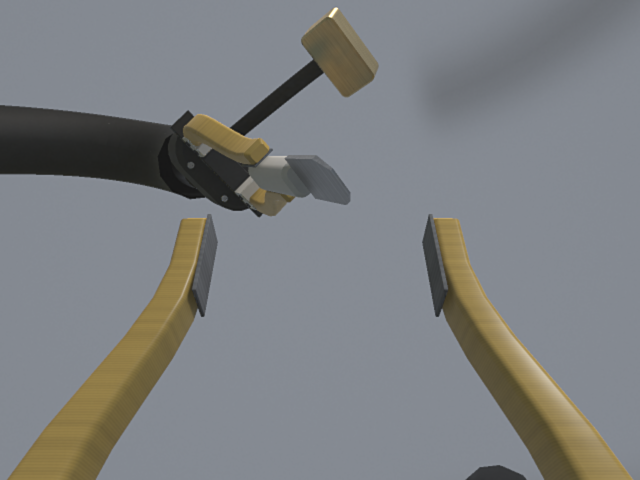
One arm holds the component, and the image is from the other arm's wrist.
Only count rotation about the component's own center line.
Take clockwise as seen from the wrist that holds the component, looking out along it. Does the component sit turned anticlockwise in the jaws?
Yes

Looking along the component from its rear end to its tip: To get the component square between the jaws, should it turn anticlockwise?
No

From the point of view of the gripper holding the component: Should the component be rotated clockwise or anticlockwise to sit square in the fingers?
Clockwise
